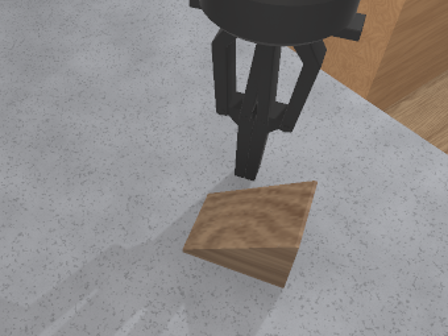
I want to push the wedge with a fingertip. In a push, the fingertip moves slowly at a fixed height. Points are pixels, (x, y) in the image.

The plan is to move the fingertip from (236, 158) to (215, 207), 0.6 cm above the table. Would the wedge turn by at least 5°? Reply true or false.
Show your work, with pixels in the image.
In the image, it goes mostly down.
The center of mass is at (260, 230). Projected to the push's height, it's at (258, 238).
The push's line passes left of the center of mass.
Pushing down, left of the center of mass, turns it counterclockwise.
Answer: true
